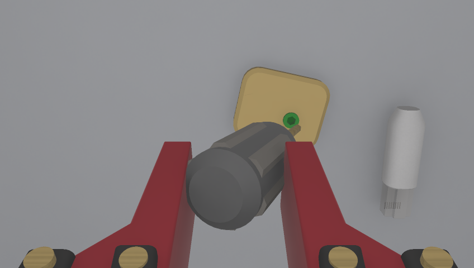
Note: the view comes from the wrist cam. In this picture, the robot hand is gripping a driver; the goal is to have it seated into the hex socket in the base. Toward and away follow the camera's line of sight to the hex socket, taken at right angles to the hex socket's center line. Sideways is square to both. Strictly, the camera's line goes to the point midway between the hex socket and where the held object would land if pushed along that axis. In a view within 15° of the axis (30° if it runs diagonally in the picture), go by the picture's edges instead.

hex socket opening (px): (291, 120)
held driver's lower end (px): (297, 128)
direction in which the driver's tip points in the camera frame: [0.36, -0.20, 0.91]
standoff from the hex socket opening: 11.9 mm
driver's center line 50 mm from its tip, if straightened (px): (324, 177)
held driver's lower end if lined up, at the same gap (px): (295, 128)
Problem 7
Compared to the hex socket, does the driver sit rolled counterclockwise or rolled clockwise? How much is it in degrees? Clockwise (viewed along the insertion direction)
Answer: Hard to tell from this view: probably between 7.0 degrees counterclockwise and 40.0 degrees counterclockwise. A closer look or another angle would help.
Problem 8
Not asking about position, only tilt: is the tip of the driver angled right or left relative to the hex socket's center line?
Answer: right
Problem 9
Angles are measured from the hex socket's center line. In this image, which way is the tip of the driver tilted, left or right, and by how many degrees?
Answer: Right, 16.3 degrees
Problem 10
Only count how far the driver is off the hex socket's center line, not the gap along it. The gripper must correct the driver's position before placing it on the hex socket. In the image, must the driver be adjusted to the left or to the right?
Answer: To the left
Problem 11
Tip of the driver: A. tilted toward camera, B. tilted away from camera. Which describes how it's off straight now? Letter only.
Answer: B
